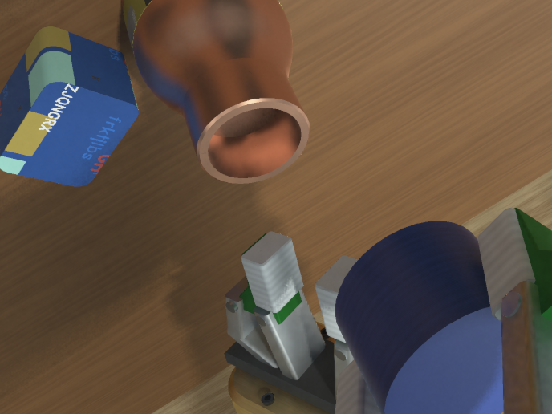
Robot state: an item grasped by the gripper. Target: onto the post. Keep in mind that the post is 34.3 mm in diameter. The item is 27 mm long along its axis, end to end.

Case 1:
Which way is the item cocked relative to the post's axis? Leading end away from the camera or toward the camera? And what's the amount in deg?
Away, 13°

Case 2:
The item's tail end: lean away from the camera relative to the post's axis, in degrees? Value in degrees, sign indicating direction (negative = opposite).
-13

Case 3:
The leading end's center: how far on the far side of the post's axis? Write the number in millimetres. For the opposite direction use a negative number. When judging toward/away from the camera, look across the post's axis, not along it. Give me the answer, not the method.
-4.3

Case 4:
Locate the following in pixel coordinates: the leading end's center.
(411, 287)

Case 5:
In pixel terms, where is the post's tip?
(255, 144)

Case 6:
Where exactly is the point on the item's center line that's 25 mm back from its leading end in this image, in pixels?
(465, 368)

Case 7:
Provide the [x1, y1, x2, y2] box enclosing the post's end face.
[199, 101, 308, 183]

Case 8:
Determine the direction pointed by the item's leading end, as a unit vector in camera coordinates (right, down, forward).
[-0.41, -0.49, 0.77]

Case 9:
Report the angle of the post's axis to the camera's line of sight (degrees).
47°

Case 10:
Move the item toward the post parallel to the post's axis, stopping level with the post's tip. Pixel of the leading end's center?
(316, 106)

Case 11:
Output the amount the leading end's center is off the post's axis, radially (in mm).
21.4 mm
